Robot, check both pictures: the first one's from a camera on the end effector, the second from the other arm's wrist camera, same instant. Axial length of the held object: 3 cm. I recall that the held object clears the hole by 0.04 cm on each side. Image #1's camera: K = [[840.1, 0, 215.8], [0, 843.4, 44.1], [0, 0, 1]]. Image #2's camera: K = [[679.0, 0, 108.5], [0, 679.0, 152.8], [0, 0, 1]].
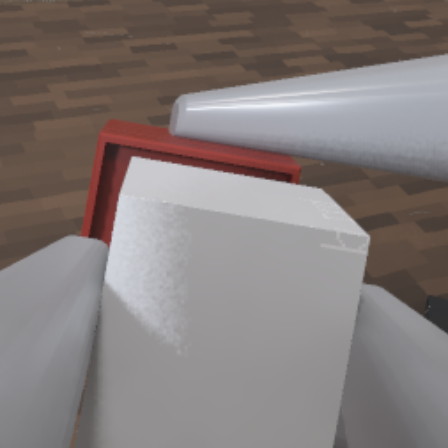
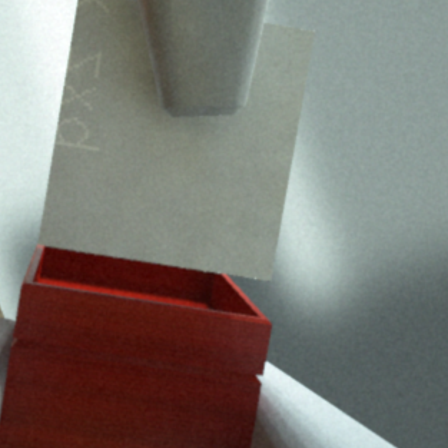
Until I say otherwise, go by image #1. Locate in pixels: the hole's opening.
x=182, y=252
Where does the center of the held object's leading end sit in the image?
x=210, y=268
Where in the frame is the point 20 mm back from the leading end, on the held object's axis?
x=218, y=312
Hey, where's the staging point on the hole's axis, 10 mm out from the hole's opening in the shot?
x=183, y=269
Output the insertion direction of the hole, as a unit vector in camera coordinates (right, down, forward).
[-0.05, 0.00, 1.00]
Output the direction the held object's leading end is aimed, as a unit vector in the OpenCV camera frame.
[-0.05, -0.01, 1.00]
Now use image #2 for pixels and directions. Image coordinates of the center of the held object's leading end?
x=144, y=241
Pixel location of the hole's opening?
x=138, y=274
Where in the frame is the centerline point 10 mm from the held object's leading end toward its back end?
x=156, y=172
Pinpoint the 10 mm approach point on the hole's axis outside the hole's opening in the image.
x=149, y=207
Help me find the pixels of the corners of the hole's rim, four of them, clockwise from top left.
x=45, y=241, x=216, y=268, x=260, y=317, x=32, y=282
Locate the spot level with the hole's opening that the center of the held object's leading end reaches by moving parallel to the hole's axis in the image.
x=138, y=280
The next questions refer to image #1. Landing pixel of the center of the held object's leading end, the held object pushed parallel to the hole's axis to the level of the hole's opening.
x=208, y=258
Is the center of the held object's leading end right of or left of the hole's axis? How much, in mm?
4 mm right
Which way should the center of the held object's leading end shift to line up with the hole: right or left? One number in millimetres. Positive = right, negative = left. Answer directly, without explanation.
-4
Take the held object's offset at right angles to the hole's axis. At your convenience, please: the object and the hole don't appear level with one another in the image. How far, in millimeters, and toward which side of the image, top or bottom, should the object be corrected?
Toward the top, 1 mm
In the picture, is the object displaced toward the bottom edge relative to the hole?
Yes
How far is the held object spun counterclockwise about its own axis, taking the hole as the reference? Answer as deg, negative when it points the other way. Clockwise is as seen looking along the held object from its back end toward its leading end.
0
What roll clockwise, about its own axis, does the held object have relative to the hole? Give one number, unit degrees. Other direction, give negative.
0
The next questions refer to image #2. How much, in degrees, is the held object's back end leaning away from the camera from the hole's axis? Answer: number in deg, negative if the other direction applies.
0
